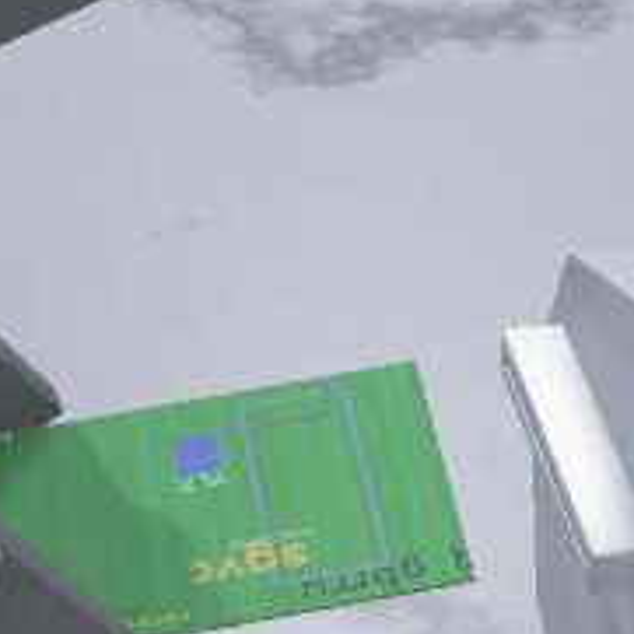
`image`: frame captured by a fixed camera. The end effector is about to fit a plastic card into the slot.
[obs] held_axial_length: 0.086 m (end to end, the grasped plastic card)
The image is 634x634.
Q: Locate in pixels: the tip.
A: (445, 466)

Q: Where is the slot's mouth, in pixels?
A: (543, 457)

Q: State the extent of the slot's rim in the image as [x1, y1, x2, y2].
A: [506, 361, 584, 561]

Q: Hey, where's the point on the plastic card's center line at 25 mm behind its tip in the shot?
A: (292, 494)

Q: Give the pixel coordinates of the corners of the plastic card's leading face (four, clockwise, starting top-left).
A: (417, 365), (474, 571), (474, 575), (417, 369)

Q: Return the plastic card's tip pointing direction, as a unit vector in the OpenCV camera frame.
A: [0.98, -0.19, 0.08]

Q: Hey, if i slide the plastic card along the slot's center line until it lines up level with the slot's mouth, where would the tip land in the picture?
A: (544, 457)

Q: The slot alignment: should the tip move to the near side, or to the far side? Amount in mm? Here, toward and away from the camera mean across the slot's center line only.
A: Unclear from this view: probably between 6.0 mm to the near side and 5.0 mm to the far side. I'd look again from closer, or from another side.

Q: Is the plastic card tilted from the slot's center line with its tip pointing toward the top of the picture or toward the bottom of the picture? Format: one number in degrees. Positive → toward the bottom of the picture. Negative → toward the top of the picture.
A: -5

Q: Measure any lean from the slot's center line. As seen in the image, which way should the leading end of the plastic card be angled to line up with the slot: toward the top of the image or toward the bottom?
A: bottom

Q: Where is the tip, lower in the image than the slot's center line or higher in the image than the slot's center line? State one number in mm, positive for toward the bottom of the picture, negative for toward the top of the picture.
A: 0.0

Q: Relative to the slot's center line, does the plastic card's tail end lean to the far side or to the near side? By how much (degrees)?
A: 7° to the far side

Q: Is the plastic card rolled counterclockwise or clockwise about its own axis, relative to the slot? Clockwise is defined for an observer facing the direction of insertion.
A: Clockwise

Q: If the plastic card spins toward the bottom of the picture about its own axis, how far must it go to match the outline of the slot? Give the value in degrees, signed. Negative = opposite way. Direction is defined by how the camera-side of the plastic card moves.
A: -3
